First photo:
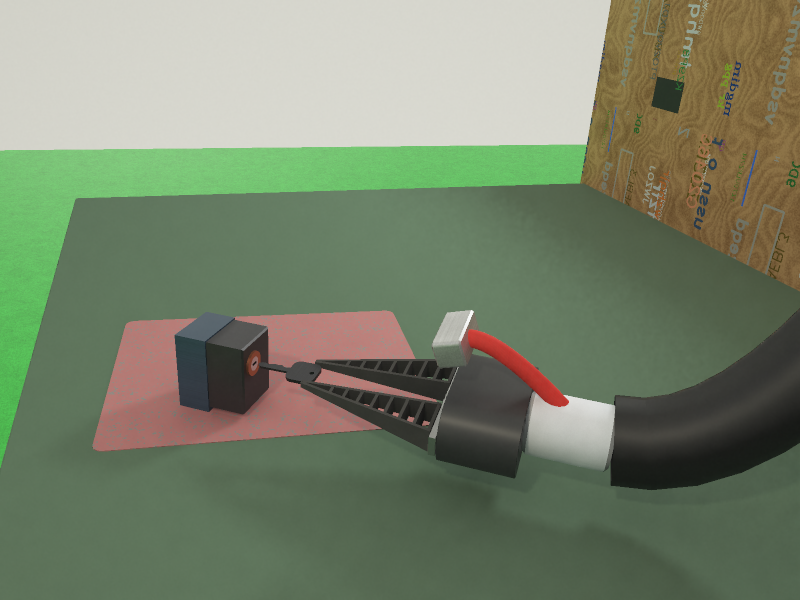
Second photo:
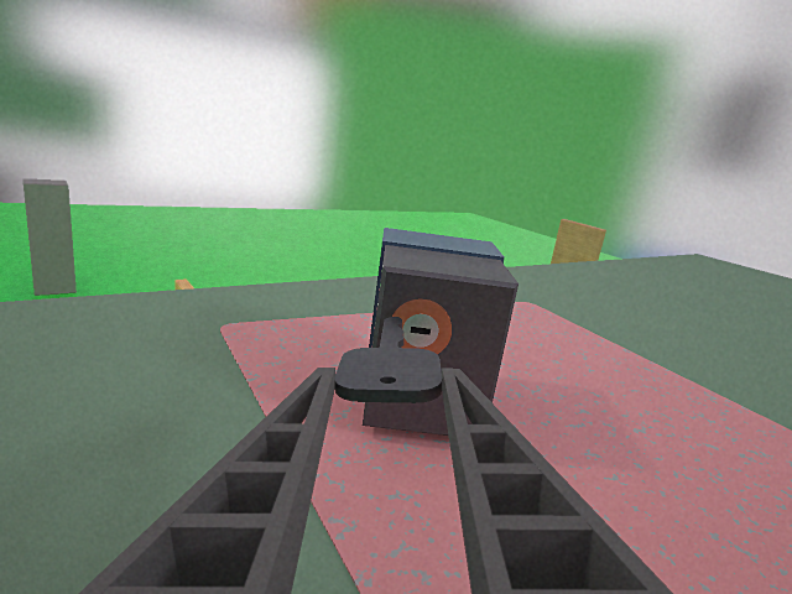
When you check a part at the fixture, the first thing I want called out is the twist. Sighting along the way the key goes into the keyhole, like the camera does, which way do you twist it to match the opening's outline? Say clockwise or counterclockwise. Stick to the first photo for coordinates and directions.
clockwise
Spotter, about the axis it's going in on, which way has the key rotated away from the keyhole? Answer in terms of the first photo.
Counterclockwise
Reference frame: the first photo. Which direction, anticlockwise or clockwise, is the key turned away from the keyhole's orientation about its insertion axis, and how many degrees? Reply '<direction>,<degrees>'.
anticlockwise,7
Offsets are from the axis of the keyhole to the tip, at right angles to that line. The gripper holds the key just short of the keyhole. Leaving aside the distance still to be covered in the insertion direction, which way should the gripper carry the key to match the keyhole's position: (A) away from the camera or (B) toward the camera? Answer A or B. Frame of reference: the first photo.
A
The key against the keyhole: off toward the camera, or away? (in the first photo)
toward the camera
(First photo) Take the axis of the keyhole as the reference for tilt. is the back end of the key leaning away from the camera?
no
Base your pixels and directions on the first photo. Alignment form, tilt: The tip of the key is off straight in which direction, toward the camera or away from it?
The tip is off straight by 3° away from the camera.
